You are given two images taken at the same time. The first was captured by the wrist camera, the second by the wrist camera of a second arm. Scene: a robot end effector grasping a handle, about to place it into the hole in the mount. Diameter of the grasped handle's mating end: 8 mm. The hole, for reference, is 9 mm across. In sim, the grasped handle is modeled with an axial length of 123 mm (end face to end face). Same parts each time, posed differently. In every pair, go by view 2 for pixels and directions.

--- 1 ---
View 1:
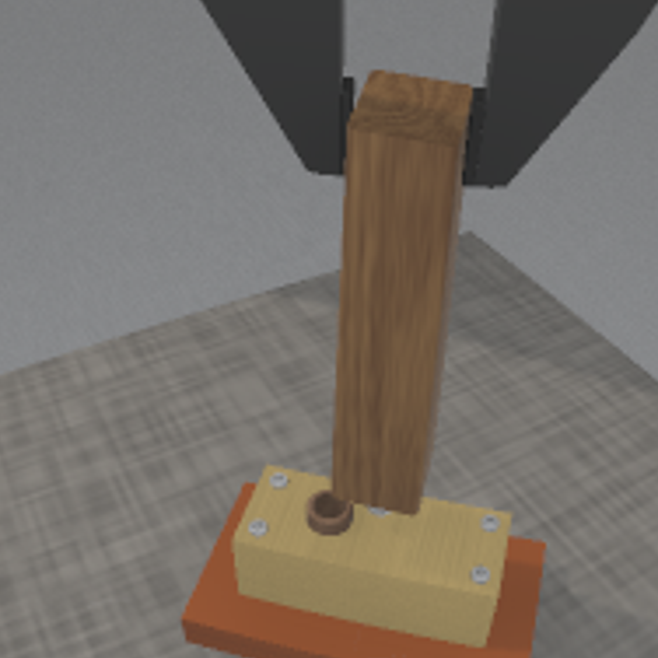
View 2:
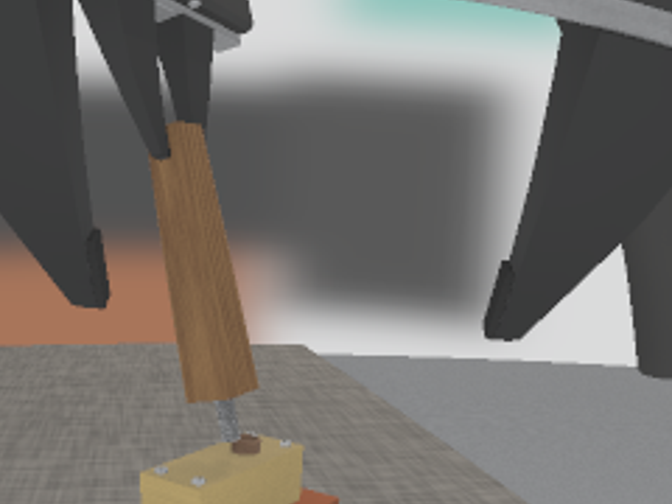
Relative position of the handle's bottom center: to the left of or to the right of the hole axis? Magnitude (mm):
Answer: Left, 5.8 mm

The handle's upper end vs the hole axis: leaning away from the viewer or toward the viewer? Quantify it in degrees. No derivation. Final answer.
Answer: Away, 5°

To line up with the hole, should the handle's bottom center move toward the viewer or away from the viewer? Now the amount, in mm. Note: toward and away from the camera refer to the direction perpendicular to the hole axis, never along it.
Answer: Away, 11.9 mm

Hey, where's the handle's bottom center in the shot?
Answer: (231, 439)

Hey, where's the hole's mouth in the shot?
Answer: (246, 438)

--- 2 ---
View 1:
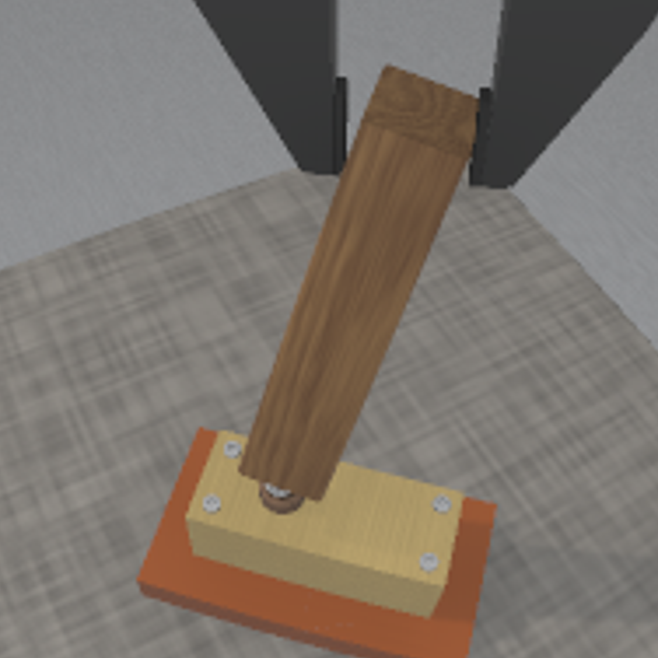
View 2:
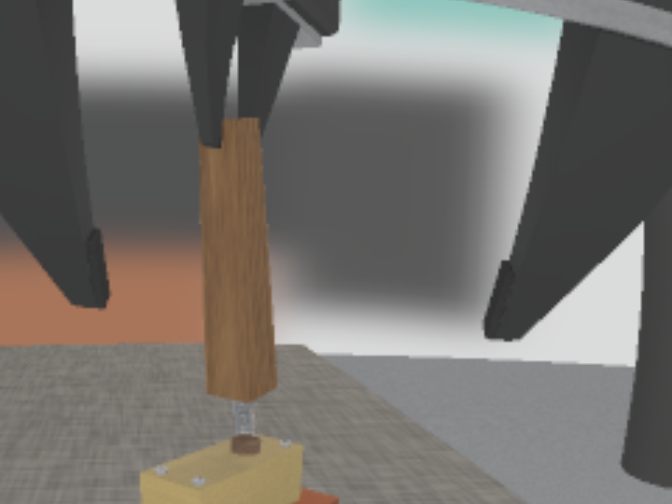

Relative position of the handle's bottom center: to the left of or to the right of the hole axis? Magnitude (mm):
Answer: Left, 0.9 mm

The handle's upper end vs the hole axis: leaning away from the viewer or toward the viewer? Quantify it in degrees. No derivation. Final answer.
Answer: Toward, 8°

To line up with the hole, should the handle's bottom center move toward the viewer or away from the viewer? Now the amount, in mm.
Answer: Toward, 1.2 mm

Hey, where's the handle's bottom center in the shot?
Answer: (244, 430)

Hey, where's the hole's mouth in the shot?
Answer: (246, 438)
